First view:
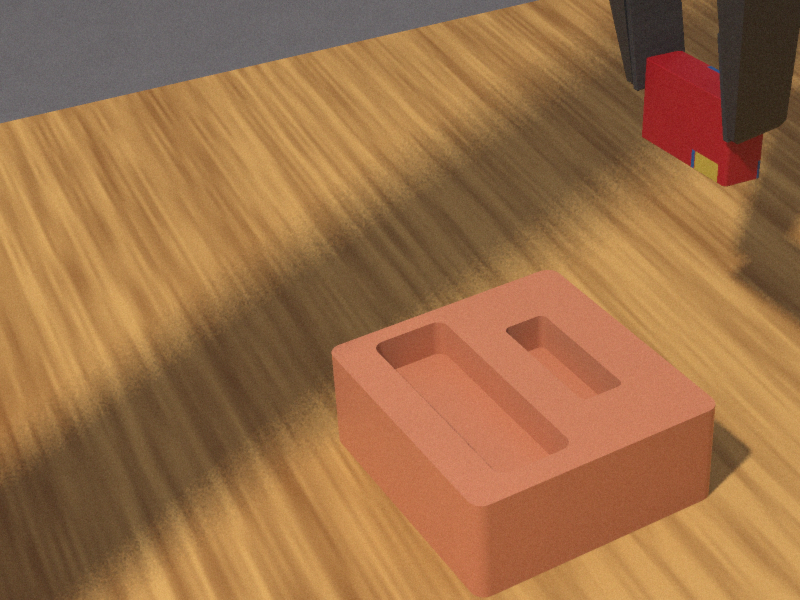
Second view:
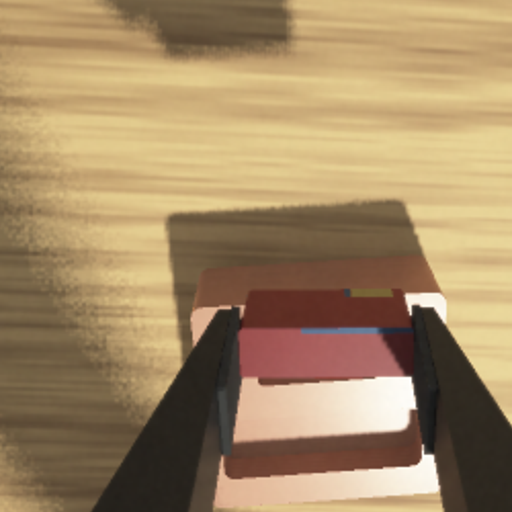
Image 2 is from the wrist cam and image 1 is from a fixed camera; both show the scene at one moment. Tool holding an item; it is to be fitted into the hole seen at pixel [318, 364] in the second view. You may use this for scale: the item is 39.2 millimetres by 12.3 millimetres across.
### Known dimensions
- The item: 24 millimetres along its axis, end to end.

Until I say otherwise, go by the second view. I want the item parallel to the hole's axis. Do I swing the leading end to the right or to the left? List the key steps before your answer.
Leading end at (325, 312)
20 mm back along its center line: (326, 345)
If it were straight, that would be at (331, 350)
The difference has a component of 4.7 px to the left
At about 4.37 px/mm, that's 4.7 / 4.37 = 1.1 mm
Its rear end leans asin(1.1 / 20) = 3° that way, so its leading end points to the right
So: Left
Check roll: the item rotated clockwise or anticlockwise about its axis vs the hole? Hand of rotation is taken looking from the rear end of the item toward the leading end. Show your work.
Across its leading end, its midline runs from (248, 312) to (403, 311)
Matched to the hole, that would run from (248, 315) to (403, 308)
So it's rolled about 2° clockwise
So: Clockwise
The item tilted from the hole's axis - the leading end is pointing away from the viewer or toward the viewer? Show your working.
Leading end at (325, 312)
20 mm back along its center line: (326, 345)
If it were straight, that would be at (331, 350)
The difference has a component of 5.6 px toward the viewer
At about 3.87 px/mm, that's 5.6 / 3.87 = 1.4 mm
Its rear end leans asin(1.4 / 20) = 4° that way, so its leading end points away from the viewer
So: Away
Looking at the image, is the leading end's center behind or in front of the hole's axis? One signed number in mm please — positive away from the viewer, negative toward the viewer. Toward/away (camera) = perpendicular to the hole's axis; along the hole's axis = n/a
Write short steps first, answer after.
The second view: leading end at (325, 312), hole at (318, 364)
The first view: leading end at (698, 156), hole at (562, 355)
Let g be the gap along the axis, d the offset away from the second view's camera, and s the offset to the right in the second view
s ≈ 4.0 mm
In the second view it looks -12.7 mm out along the axis: 0.5 g + 0.87 d - 0.01 s = -12.7
In the first view it looks 56.1 mm out along the axis: 0.8 g - 0.37 d - 0.47 s = 56.1
Solving: g = 51.9 mm, d = -44.4 mm
So: -44.4
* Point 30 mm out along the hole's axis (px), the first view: (562, 268)
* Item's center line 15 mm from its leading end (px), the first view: (702, 106)
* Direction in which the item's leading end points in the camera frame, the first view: [0.02, 0.87, 0.49]
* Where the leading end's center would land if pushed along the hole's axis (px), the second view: (315, 238)
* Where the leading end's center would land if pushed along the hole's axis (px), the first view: (689, 308)
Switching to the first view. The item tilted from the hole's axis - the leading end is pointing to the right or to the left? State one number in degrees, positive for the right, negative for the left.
-1
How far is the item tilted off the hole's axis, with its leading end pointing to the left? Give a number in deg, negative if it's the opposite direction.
1
